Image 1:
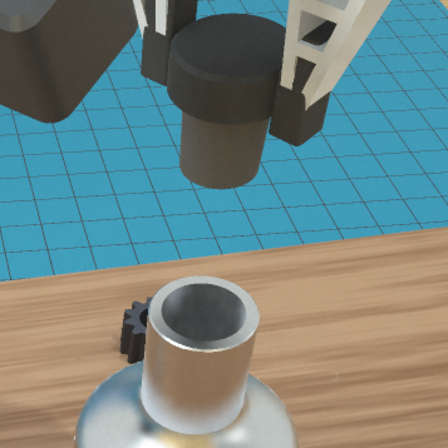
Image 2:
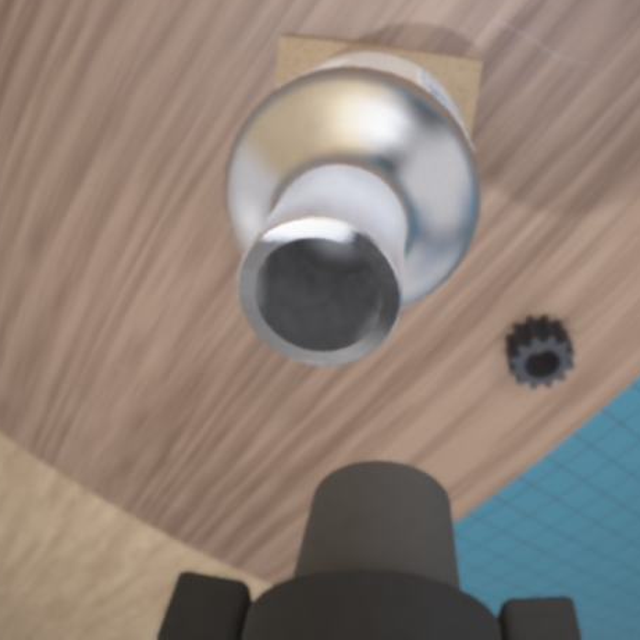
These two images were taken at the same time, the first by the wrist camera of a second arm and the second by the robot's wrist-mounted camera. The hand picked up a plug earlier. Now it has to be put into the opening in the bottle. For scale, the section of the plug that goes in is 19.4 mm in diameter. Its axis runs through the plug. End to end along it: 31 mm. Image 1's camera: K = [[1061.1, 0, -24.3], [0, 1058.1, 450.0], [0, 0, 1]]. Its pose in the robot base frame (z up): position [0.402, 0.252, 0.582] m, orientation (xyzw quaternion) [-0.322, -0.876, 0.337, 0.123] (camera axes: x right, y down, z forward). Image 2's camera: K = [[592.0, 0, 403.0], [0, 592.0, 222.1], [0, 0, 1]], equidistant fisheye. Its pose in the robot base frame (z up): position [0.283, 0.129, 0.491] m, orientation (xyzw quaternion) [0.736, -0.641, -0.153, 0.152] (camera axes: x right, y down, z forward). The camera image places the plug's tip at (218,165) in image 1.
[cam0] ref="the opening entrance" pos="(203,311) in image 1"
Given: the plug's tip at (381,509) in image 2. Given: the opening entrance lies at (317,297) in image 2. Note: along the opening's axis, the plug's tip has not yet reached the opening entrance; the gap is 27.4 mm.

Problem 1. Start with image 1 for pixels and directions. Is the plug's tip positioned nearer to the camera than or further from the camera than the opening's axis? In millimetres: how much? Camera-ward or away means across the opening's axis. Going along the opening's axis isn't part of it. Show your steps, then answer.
Image 1: tip at (218,165), opening at (203,311)
Image 2: tip at (381,509), opening at (317,297)
Let g be the gap along the axis, d the offset away from image 1's camera, and s the offset to the right in image 1
s ≈ -1.2 mm
In image 1 it looks 34.0 mm out along the axis: 0.73 g + 0.69 d = 34.0
In image 2 it looks 16.2 mm across the axis (right is positive): 0.75 d - 0.66 s = 16.2
Solving: g = 27.2 mm, d = 20.5 mm
So: Further, 20.5 mm

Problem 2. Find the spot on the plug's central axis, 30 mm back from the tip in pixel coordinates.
(235,46)

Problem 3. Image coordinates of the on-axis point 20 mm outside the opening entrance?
(212,247)

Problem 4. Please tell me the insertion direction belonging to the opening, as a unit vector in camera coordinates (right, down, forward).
[0.06, 0.63, 0.78]

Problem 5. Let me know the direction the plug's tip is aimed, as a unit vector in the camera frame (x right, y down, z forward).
[0.06, 0.63, 0.77]

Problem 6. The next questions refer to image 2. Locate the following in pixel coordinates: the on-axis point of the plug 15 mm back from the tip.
(375,601)

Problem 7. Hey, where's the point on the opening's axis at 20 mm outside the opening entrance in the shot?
(294,369)

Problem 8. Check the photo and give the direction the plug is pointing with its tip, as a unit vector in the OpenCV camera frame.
[0.02, -0.35, 0.94]

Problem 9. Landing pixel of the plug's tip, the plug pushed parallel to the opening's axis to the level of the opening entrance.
(389,389)

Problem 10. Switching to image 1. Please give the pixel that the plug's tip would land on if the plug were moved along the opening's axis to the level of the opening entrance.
(206,255)
